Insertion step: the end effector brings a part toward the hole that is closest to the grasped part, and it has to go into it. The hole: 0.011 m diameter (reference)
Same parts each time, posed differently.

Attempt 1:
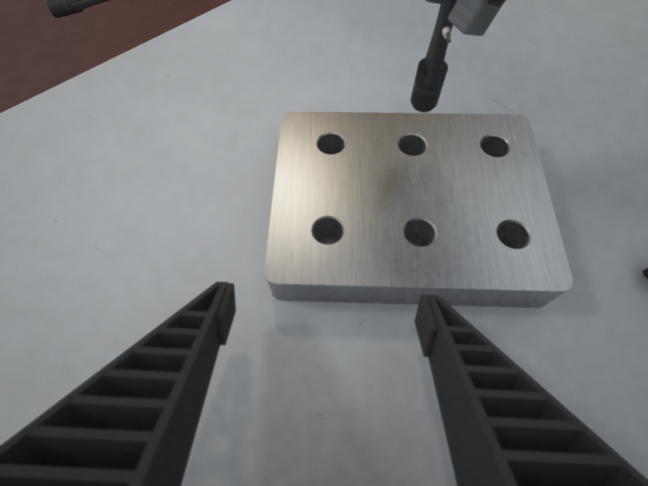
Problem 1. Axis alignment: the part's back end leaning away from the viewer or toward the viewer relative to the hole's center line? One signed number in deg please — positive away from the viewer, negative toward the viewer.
0
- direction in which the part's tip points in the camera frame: [0.02, 0.46, 0.89]
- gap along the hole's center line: 21 mm

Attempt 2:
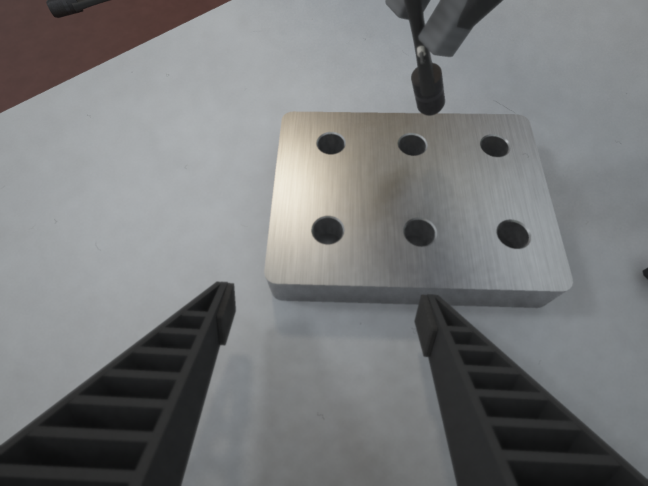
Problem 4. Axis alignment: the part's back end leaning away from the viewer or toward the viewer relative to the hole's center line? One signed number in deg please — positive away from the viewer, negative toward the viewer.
-13
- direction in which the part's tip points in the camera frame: [0.34, 0.33, 0.88]
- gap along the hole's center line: 22 mm

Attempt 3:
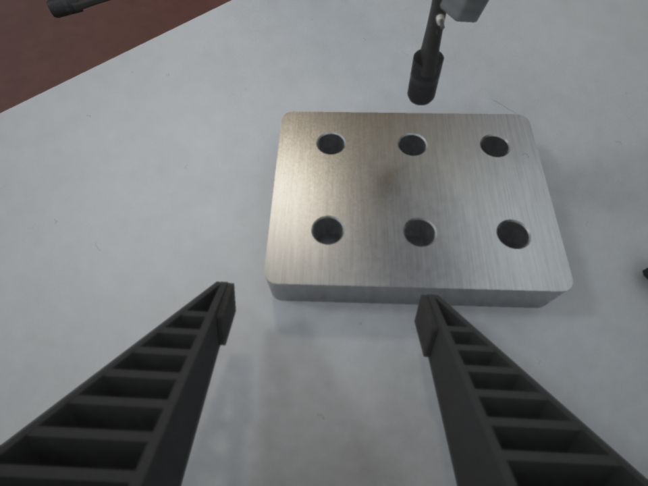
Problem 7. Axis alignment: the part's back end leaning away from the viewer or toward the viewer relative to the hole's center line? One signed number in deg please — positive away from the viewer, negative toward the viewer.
2
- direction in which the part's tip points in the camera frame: [0.04, 0.50, 0.87]
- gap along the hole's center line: 23 mm

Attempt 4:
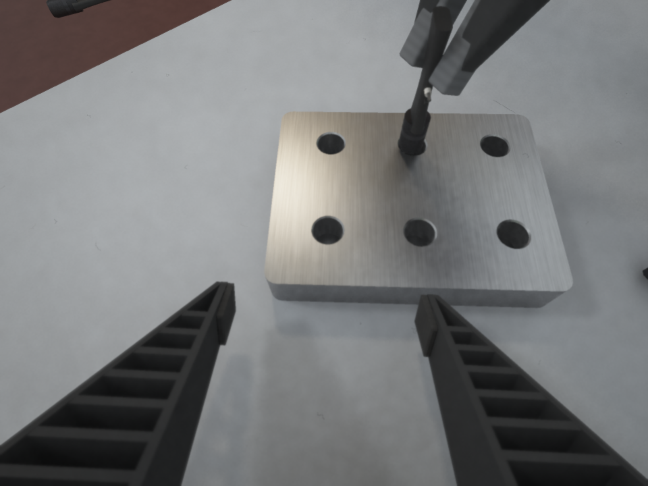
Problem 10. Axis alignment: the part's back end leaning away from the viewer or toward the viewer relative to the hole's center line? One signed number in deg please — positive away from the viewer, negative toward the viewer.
1
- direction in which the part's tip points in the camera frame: [0.01, 0.48, 0.88]
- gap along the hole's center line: 1 mm

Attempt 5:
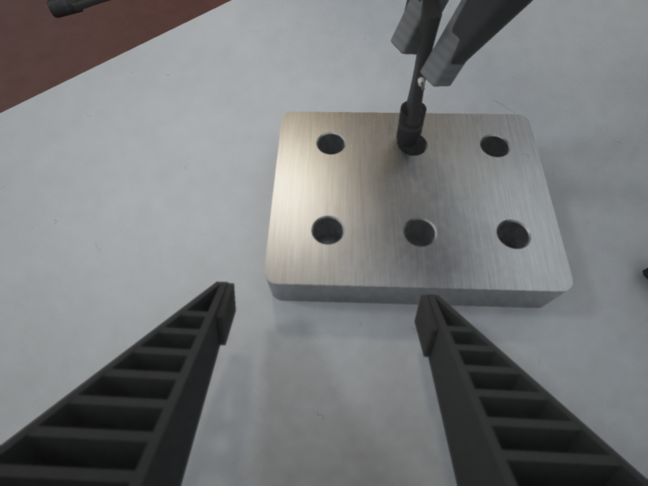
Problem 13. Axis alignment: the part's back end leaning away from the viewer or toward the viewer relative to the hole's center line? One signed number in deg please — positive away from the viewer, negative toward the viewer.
3
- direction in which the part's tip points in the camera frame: [0.04, 0.52, 0.85]
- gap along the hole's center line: 0 mm

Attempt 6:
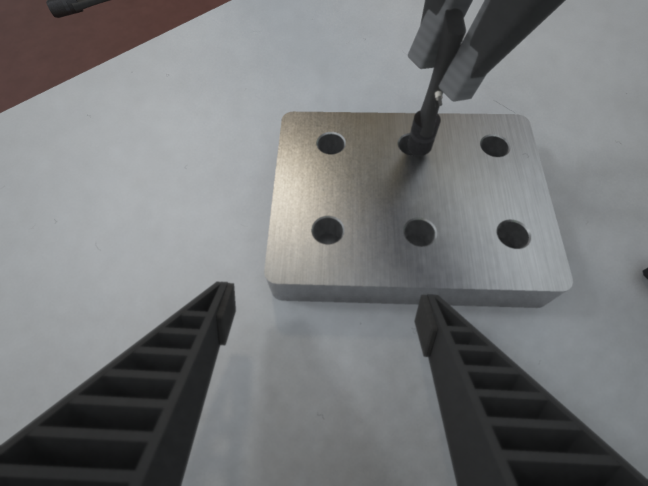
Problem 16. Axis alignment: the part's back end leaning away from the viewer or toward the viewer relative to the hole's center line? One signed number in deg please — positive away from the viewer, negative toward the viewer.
0
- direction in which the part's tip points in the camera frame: [0.02, 0.46, 0.89]
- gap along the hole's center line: 2 mm
